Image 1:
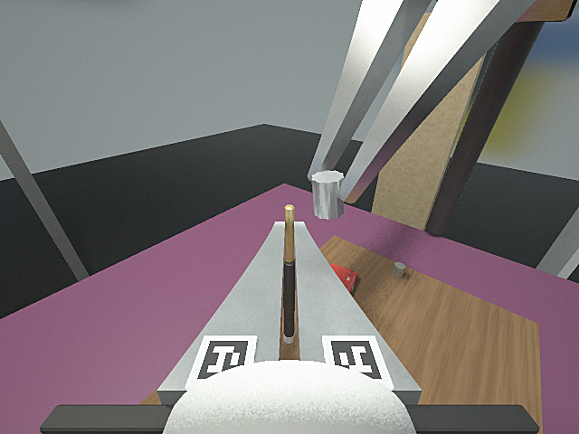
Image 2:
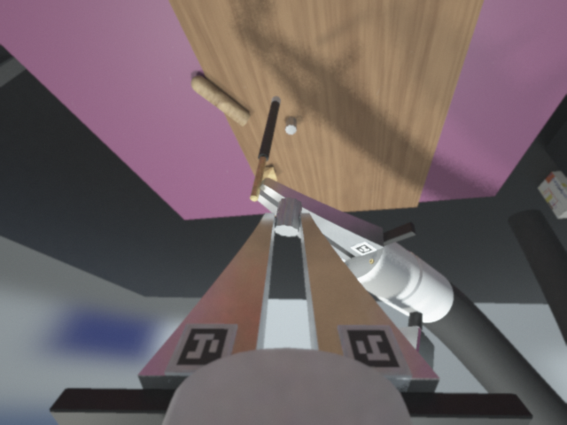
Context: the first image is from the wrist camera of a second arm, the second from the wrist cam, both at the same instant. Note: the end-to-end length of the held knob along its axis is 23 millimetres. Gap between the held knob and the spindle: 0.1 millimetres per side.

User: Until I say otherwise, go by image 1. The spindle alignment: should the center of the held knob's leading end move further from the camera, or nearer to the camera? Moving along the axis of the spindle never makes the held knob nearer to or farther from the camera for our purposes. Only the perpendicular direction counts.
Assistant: Further
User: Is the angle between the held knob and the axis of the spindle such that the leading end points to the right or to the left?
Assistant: Right
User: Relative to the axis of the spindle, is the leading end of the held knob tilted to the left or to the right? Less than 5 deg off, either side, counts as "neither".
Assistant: Right
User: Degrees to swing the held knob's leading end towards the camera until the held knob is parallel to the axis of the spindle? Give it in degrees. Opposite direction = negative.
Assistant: 2
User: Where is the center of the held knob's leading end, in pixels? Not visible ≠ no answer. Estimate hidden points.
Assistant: (328, 211)
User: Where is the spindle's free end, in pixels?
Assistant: (289, 206)
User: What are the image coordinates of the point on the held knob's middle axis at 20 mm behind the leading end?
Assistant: (327, 181)
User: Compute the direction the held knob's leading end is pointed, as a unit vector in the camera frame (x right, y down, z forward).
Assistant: [0.11, 0.85, 0.52]
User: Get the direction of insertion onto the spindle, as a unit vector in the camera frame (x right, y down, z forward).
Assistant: [0.00, 0.87, 0.50]
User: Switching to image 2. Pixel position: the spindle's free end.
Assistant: (253, 199)
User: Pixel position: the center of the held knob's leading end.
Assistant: (290, 203)
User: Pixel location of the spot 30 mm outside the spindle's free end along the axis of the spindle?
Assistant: (246, 230)
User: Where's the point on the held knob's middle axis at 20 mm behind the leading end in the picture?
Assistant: (286, 226)
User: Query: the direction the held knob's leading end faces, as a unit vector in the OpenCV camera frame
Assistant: [0.15, -0.86, 0.48]
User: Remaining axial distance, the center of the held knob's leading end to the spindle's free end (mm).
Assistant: 6.8 mm
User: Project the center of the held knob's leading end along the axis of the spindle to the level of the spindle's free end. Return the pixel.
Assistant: (291, 197)
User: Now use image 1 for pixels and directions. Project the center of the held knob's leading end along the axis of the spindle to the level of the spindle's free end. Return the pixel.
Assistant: (327, 221)
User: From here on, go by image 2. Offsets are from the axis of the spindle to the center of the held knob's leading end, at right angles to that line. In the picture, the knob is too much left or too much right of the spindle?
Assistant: Too much right
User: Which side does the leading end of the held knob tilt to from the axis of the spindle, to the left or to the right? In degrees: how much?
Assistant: Right, 2 deg
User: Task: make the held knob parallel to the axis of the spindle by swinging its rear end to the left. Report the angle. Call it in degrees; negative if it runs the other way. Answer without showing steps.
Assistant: -2
